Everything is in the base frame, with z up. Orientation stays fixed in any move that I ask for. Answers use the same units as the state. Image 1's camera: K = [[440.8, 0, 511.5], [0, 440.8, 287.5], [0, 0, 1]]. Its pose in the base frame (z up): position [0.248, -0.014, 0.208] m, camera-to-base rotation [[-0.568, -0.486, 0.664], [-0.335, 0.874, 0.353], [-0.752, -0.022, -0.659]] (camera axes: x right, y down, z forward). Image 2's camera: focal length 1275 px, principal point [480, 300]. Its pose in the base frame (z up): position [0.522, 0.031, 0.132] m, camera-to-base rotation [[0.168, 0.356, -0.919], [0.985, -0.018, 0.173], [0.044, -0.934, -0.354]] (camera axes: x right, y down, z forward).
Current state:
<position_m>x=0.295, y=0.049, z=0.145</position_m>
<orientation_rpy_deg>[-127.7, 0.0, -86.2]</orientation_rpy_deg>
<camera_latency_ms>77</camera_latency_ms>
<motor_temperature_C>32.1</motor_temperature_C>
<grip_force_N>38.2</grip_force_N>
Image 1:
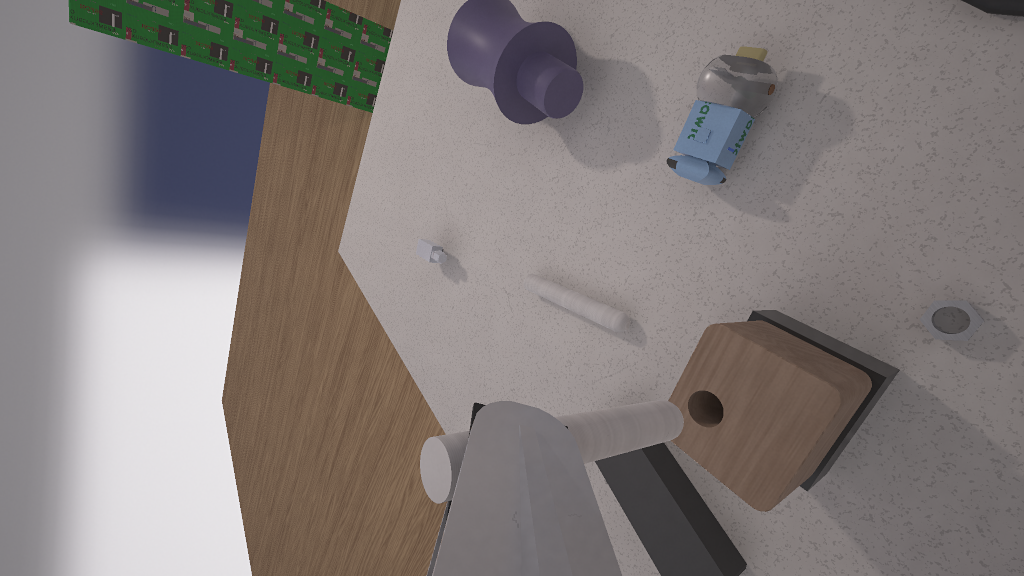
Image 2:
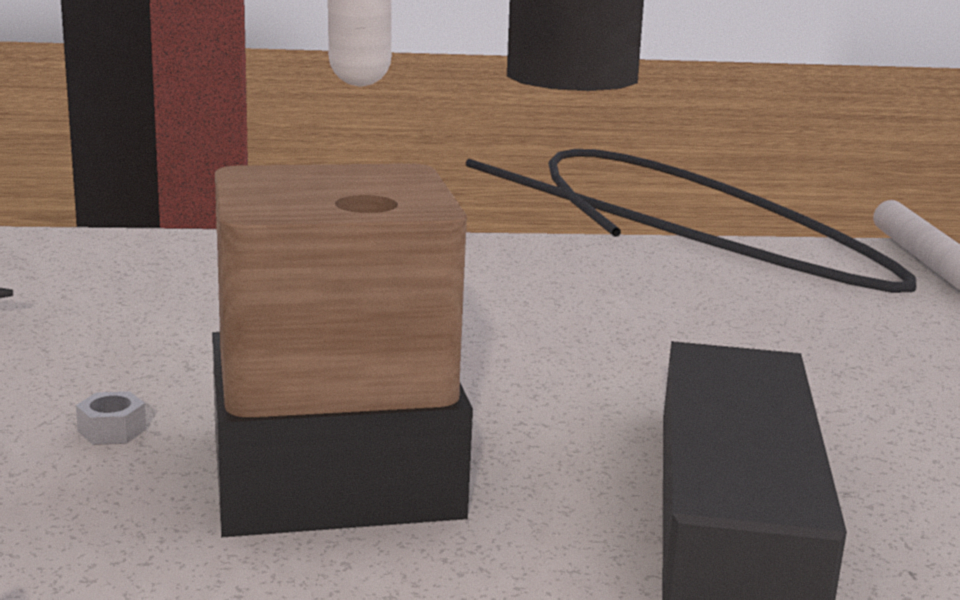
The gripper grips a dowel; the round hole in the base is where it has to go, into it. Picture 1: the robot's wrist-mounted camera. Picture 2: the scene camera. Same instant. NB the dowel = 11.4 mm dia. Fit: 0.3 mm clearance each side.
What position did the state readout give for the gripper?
x=0.295, y=0.049, z=0.145
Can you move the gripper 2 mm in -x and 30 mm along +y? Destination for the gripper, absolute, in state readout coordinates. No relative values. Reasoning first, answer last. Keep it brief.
Now at x=0.295, y=0.049, z=0.145
Move by x=-0.002, y=0.030, z=0.000
x: 0.295 - 0.002 = 0.293
y: 0.049 + 0.030 = 0.079
z: 0.145 + 0.000 = 0.145
Answer: x=0.293, y=0.079, z=0.145
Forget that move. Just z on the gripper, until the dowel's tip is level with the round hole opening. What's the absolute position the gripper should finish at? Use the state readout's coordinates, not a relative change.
x=0.295, y=0.049, z=0.122
